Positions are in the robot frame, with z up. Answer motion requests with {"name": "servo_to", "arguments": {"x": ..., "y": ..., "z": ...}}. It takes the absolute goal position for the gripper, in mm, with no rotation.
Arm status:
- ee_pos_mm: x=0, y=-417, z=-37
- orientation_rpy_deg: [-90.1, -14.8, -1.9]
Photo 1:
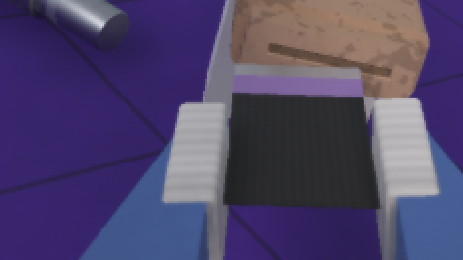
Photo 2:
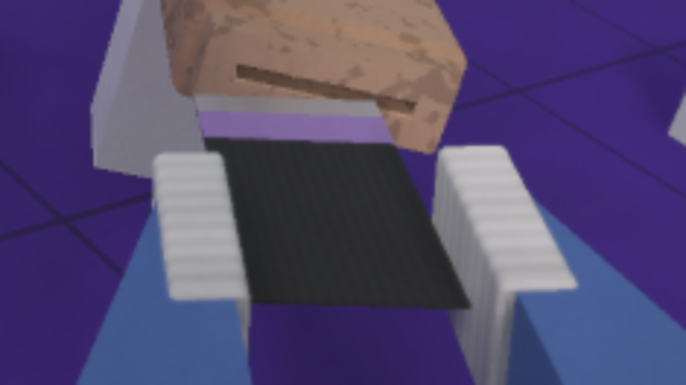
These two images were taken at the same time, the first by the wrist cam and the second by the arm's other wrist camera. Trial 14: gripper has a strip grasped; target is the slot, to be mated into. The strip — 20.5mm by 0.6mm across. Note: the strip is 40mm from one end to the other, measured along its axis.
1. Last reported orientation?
[-90.1, -14.8, -1.9]

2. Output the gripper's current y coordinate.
-417 mm
